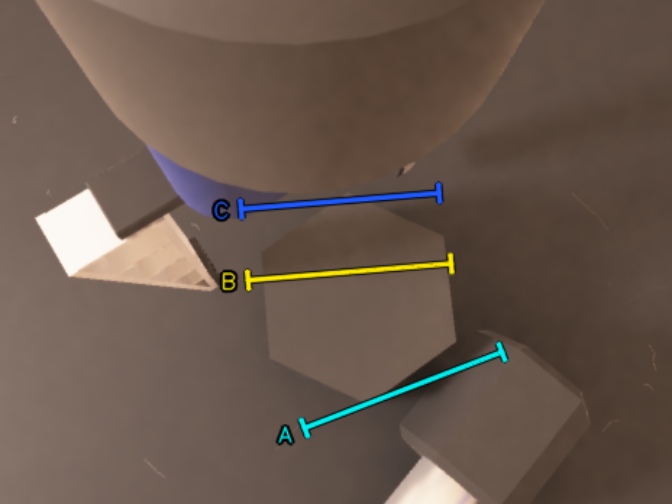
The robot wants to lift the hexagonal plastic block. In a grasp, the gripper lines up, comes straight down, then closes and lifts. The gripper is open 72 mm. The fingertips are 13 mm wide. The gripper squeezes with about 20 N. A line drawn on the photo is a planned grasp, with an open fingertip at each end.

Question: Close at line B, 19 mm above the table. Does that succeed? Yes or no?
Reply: Yes
